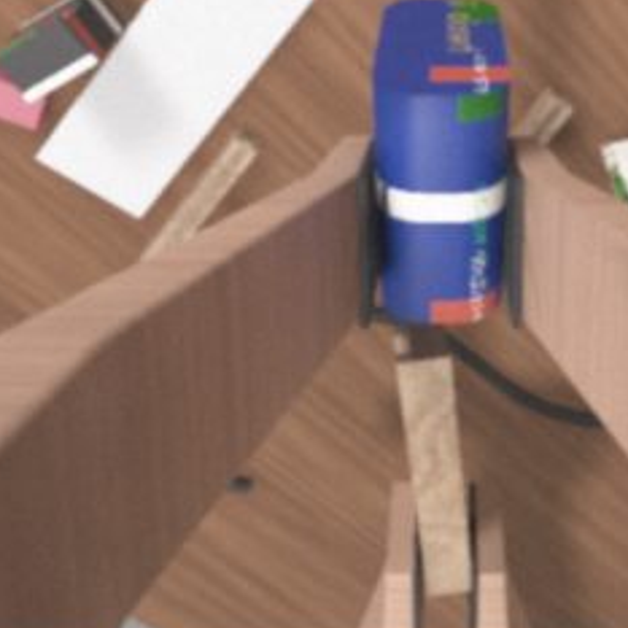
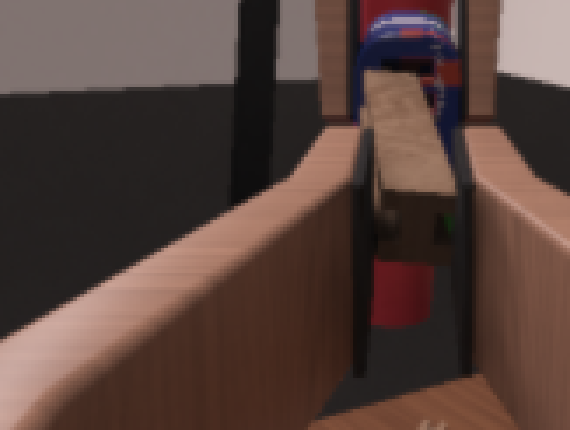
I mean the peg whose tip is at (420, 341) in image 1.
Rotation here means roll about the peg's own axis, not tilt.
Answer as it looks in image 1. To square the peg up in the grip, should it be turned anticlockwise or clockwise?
Clockwise
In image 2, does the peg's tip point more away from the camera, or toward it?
Away
